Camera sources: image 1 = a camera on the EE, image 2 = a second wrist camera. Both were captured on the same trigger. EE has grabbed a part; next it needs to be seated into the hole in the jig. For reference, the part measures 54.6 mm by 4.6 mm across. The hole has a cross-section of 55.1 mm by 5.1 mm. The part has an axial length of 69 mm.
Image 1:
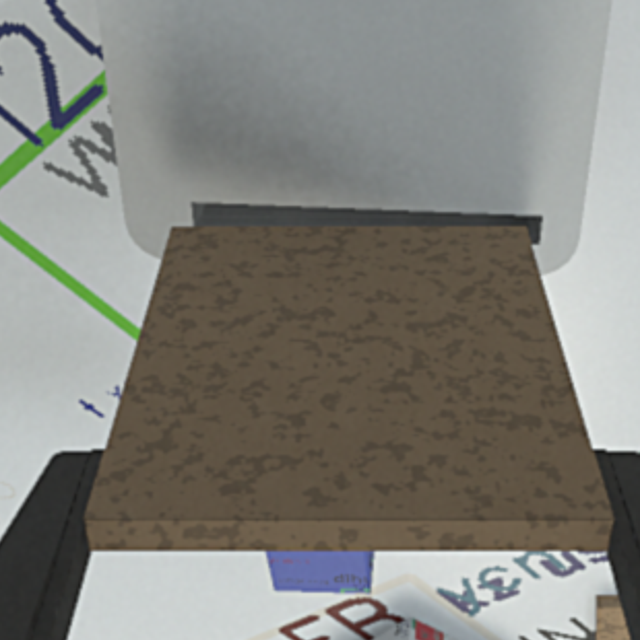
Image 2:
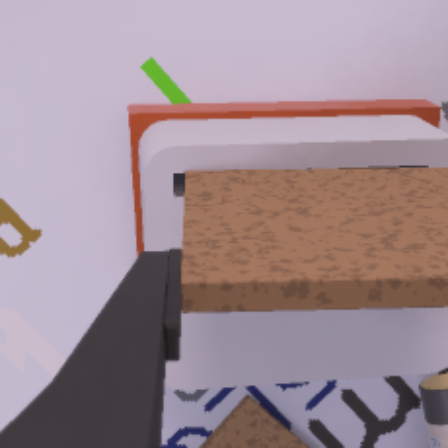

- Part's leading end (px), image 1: [348, 239]
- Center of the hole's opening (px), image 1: [364, 223]
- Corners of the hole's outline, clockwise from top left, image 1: [190, 202], [543, 215], [539, 245], [193, 231]
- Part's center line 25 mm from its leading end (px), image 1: [348, 321]
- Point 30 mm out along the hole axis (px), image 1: [347, 320]
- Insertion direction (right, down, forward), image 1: [0.09, -0.58, 0.81]
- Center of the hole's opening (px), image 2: [303, 180]
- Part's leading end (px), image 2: [317, 179]
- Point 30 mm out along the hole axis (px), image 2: [334, 218]
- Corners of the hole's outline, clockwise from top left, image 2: [173, 173], [428, 165], [426, 188], [173, 197]
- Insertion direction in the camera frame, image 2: [-0.17, -0.41, 0.90]
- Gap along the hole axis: 4 mm
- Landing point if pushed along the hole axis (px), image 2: [313, 175]
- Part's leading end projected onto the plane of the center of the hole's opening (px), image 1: [351, 229]
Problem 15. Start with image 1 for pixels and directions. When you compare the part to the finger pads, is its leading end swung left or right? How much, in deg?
0°
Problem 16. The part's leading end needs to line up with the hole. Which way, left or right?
Right
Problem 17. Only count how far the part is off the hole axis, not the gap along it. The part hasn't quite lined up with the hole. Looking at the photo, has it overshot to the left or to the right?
It has overshot to the left.
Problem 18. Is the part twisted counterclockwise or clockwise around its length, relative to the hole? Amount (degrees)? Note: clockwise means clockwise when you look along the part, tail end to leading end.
0°
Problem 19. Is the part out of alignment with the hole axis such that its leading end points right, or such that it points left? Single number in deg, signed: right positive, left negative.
-5
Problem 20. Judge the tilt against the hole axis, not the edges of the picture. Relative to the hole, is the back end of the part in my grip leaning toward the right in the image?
Yes
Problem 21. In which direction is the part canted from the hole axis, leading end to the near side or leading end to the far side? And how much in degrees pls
Far side, 1°
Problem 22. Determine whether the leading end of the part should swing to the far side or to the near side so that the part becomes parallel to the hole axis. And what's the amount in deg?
Near side, 1°
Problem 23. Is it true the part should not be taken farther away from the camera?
Yes
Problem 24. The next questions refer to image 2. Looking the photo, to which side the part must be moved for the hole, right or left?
Left
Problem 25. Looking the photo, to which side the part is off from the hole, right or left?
Right
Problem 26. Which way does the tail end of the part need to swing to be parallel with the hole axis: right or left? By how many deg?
Right, 5°
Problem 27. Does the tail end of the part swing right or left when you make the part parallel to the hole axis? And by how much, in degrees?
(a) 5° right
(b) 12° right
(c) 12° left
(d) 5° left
a
